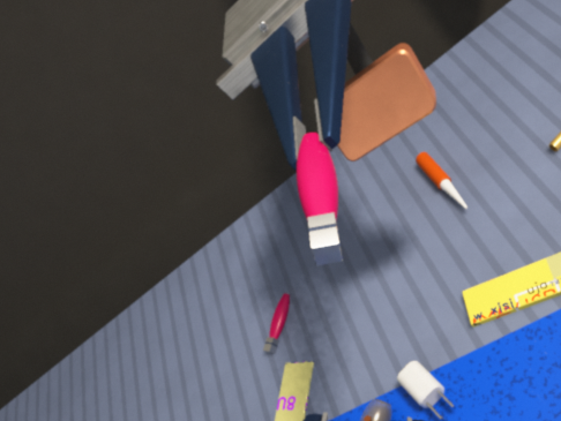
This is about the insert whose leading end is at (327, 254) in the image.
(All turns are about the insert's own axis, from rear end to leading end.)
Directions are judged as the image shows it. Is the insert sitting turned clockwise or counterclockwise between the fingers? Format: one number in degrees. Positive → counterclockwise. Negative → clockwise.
-31

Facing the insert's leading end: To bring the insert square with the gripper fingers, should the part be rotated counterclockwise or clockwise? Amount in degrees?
Counterclockwise, 31 degrees
